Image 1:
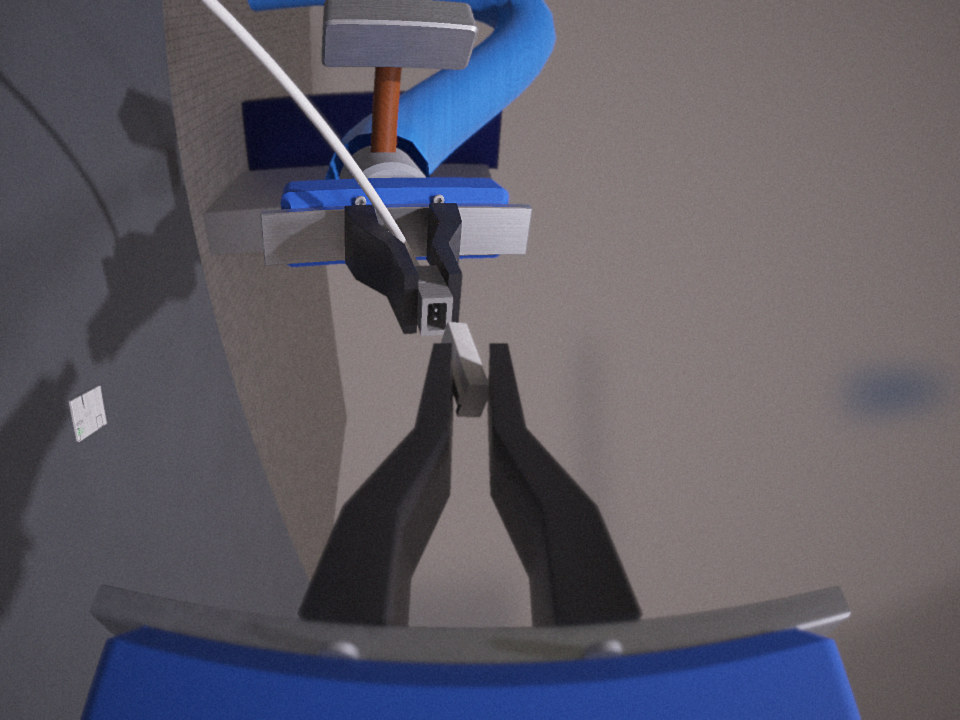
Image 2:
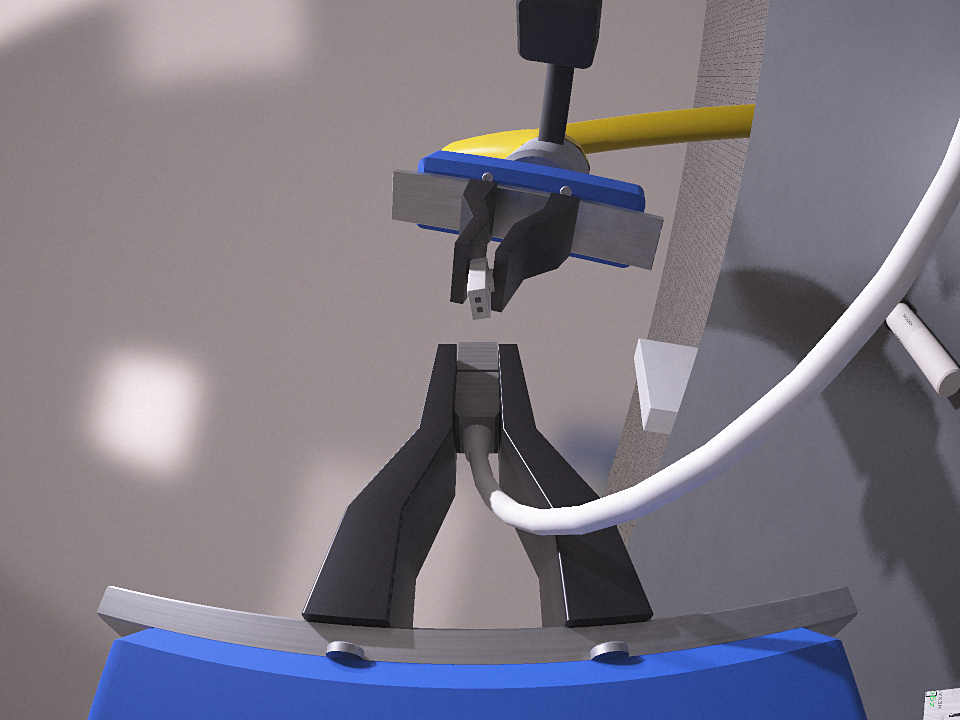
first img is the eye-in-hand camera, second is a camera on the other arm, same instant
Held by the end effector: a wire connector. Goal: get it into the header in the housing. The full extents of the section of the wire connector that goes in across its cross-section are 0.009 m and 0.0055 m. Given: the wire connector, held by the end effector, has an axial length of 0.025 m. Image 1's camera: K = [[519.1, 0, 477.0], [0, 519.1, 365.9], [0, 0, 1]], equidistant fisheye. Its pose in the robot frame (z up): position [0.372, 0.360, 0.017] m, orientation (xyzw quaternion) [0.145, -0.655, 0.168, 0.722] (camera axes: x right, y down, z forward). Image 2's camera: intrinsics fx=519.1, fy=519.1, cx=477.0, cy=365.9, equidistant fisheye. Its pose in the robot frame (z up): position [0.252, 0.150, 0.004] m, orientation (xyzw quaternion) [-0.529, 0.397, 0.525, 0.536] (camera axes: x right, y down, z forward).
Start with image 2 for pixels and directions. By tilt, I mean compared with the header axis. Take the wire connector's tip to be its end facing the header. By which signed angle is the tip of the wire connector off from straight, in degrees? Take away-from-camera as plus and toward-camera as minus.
-7°
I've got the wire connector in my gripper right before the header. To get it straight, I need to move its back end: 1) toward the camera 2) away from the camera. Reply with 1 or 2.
1
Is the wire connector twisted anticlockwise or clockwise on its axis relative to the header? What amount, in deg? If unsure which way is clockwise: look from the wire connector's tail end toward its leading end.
Clockwise, 10 degrees
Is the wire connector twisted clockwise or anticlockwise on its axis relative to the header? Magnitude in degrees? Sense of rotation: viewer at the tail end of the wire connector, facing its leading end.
Clockwise, 10 degrees
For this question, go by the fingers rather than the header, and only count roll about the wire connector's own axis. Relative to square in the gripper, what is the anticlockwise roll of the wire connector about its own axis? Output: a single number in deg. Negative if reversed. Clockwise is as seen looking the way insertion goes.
-16
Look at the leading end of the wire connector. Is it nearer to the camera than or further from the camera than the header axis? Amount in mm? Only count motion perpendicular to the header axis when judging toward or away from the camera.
Nearer, 5.2 mm
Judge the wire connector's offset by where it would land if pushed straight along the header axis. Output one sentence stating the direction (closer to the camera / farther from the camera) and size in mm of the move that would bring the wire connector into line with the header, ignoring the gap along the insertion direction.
Move it 5.2 mm farther from the camera.
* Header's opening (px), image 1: [436, 316]
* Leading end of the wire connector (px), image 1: [452, 335]
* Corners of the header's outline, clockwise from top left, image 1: [427, 303], [447, 302], [445, 329], [426, 331]
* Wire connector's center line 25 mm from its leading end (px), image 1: [474, 401]
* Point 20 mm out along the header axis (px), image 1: [451, 351]
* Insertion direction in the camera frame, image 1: [-0.27, -0.55, 0.79]
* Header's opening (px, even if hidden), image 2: [477, 363]
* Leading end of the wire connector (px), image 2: [479, 304]
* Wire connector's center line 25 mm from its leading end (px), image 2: [480, 273]
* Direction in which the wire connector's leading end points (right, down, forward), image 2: [-0.02, 0.50, -0.86]
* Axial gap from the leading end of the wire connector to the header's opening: 20.1 mm
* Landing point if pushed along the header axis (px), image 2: [478, 346]
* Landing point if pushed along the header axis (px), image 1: [437, 301]
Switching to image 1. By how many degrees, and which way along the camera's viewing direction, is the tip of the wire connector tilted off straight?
6° toward the camera
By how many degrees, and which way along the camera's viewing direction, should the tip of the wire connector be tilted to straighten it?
6° away from the camera
